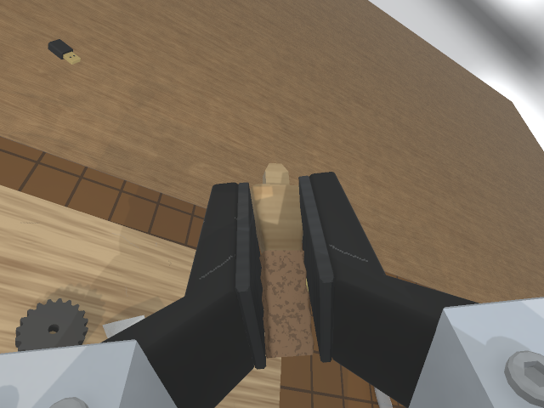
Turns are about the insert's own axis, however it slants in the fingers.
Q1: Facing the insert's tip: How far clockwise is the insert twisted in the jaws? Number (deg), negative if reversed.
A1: -16
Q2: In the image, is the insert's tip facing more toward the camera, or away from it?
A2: Away
